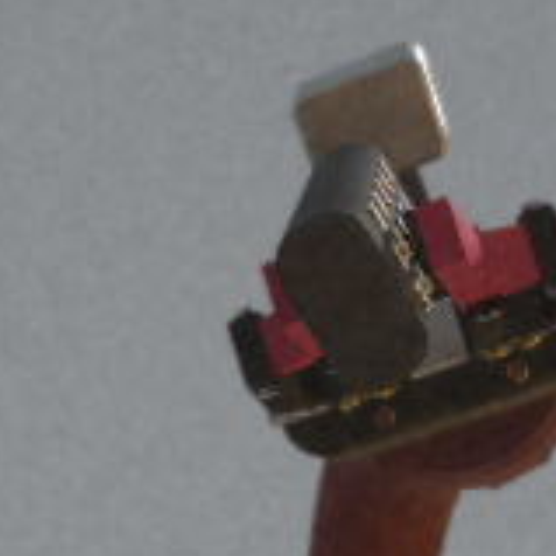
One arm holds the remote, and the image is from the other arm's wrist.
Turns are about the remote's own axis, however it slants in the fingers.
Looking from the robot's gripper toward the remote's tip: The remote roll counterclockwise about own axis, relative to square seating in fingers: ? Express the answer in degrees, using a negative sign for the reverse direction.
-11

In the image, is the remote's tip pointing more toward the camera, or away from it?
toward
